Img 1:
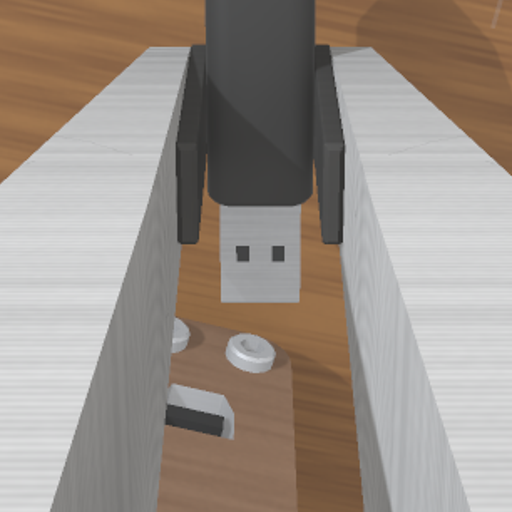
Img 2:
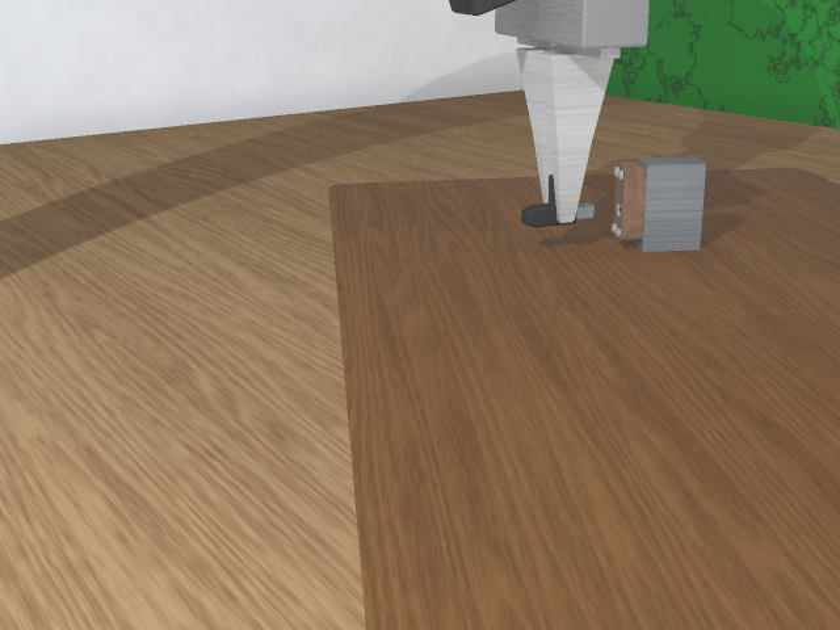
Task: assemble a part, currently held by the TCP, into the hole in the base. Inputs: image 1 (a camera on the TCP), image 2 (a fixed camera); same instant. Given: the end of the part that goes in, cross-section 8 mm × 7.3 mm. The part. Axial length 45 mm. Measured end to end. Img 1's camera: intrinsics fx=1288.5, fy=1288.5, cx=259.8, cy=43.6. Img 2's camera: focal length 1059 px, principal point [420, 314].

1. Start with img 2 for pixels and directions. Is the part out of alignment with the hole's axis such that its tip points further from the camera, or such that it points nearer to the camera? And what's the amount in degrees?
further, 14°

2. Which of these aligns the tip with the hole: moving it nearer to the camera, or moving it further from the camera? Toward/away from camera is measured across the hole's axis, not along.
nearer

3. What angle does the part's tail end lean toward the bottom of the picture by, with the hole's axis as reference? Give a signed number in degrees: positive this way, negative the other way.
+3

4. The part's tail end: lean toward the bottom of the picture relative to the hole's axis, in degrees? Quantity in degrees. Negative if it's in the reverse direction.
+3
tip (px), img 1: [260, 286]
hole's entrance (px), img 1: [196, 409]
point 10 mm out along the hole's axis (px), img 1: [219, 331]
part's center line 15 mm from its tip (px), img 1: [260, 153]
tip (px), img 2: [591, 210]
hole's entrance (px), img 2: [618, 210]
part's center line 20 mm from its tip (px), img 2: [561, 213]
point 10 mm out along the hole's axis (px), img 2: [602, 211]
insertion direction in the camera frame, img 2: [1.00, -0.03, 0.05]
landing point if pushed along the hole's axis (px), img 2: [617, 209]
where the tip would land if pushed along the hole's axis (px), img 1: [222, 414]
